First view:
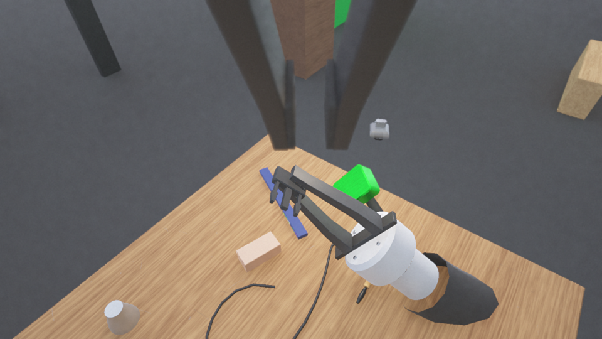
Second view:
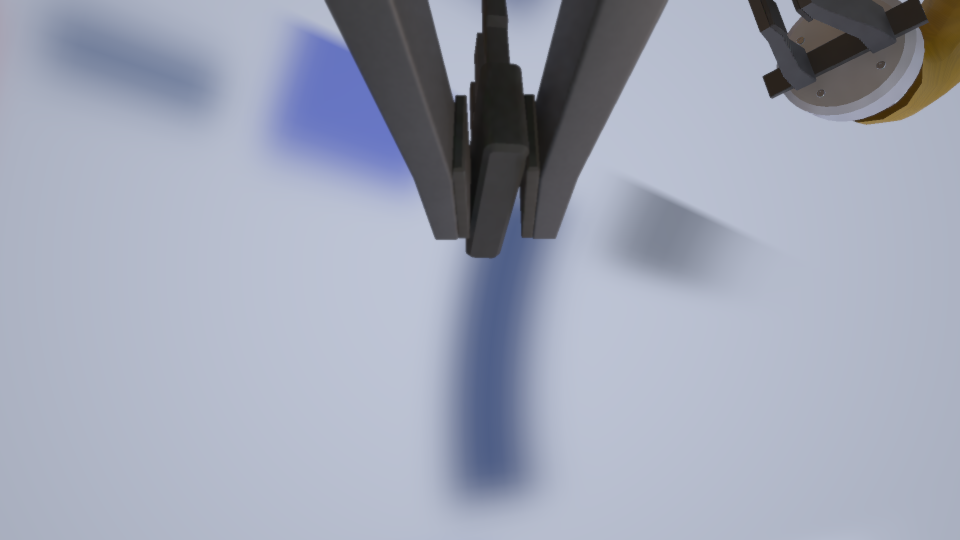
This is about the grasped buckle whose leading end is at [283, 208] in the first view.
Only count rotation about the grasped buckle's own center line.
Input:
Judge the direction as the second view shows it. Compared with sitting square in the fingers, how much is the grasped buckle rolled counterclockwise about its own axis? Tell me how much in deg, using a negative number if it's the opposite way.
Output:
-8
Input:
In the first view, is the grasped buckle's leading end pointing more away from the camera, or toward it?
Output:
Toward
